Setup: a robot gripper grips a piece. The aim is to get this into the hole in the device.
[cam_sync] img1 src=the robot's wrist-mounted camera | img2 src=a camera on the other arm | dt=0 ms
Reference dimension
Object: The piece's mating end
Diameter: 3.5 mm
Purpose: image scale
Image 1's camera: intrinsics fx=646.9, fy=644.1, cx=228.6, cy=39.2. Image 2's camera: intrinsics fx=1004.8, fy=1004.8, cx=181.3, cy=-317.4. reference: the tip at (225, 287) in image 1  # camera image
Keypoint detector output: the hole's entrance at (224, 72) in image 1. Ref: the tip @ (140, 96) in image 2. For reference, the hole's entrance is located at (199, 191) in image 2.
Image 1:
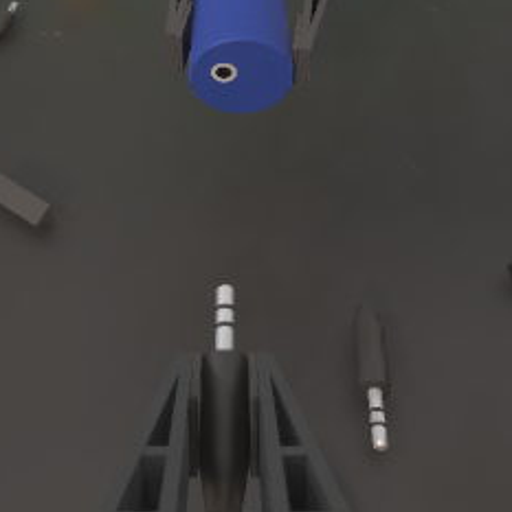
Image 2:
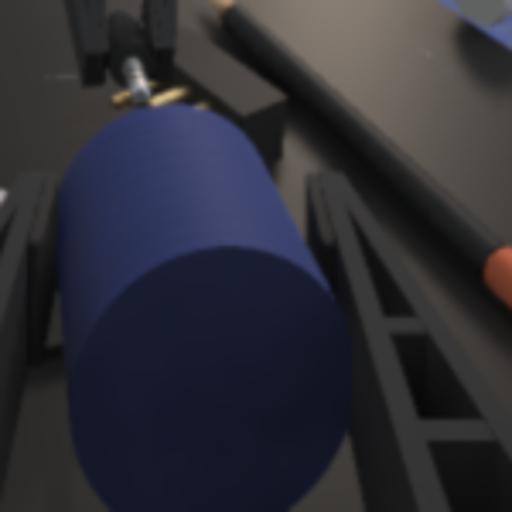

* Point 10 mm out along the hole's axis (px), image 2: (185, 154)
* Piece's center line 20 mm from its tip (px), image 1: (224, 393)
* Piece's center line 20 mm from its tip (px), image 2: (127, 54)

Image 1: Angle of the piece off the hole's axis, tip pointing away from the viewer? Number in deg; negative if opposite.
0.0
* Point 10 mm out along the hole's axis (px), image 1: (223, 100)
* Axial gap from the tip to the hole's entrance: 53.0 mm

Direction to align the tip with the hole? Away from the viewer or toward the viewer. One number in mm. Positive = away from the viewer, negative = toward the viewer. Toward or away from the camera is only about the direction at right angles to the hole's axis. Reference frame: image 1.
-9.7
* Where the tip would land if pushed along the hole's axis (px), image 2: (195, 270)
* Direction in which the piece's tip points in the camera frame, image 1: [0.00, -0.65, 0.76]

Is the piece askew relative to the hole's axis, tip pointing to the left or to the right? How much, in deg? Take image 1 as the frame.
Right, 0.3 deg
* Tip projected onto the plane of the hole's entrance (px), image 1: (225, 99)
